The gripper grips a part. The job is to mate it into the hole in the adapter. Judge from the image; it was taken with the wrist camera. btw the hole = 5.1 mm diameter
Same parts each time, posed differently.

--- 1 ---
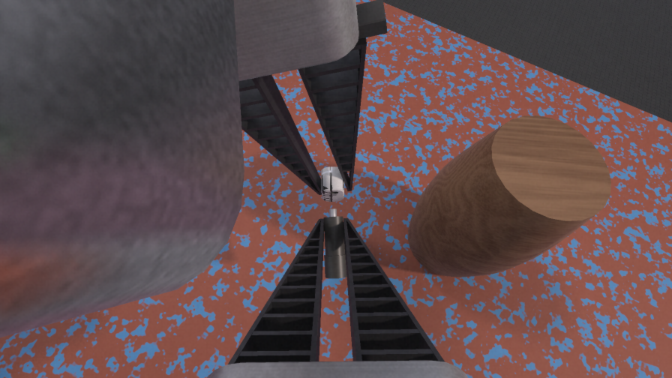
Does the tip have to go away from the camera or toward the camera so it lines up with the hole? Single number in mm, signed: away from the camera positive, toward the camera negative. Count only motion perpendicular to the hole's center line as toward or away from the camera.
3.2
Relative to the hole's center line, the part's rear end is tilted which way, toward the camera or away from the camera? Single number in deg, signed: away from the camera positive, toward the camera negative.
12
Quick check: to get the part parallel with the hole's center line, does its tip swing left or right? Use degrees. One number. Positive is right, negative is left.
1
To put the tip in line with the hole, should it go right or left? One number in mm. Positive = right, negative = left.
1.5
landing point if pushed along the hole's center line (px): (332, 191)

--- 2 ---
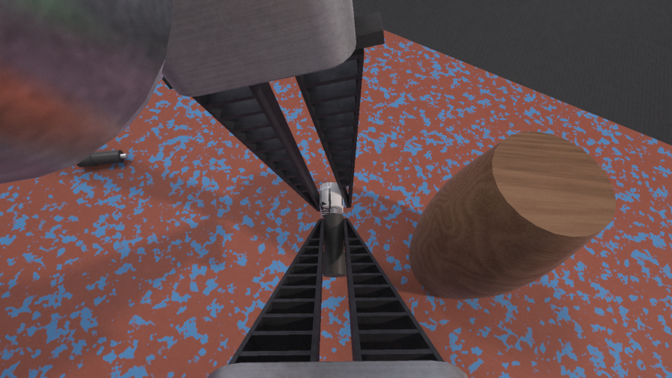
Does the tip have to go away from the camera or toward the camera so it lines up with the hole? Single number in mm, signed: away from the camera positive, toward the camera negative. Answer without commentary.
0.0
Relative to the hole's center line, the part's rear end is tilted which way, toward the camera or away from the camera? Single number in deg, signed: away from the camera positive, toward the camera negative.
0
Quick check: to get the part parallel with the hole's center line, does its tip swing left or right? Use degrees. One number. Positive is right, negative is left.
0
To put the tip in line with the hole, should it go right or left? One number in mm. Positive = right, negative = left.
0.0
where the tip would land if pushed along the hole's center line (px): (333, 208)
